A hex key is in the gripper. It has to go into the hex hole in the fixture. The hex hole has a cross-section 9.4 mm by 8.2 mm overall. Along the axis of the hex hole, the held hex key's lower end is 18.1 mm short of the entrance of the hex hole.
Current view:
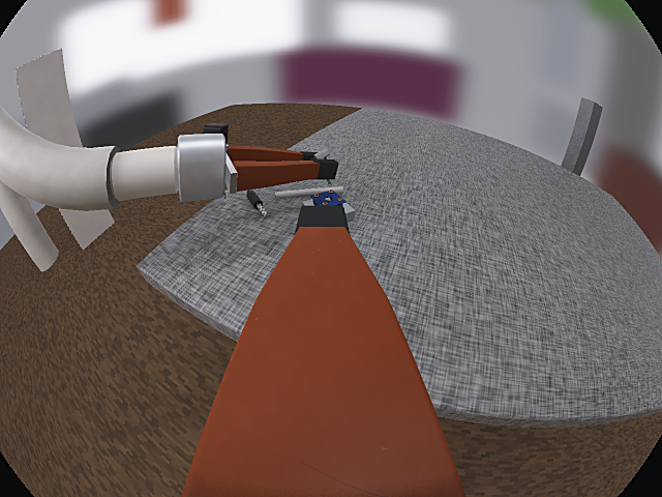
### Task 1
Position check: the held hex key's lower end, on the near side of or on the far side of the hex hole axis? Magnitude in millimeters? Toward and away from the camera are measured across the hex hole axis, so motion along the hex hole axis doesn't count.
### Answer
Hard to tell from this view: somewhere between 2.0 mm to the near side and 8.0 mm to the far side. A closer look or another angle would help.

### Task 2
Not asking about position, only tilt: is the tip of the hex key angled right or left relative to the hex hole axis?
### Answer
Right

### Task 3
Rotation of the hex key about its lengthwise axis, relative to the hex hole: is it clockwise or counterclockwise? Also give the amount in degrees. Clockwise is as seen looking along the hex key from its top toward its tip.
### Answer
Unclear from this view: somewhere between 35 degrees clockwise and 26 degrees counterclockwise. A closer look or another angle would help.
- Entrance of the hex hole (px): (328, 198)
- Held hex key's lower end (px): (331, 182)
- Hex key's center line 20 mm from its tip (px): (324, 167)
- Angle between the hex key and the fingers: 60 degrees
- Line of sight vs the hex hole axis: 59 degrees
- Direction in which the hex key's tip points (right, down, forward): [0.41, 0.76, 0.51]
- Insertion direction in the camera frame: [-0.01, 0.74, 0.67]
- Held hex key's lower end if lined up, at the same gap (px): (329, 184)
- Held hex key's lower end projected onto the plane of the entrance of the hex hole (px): (331, 196)
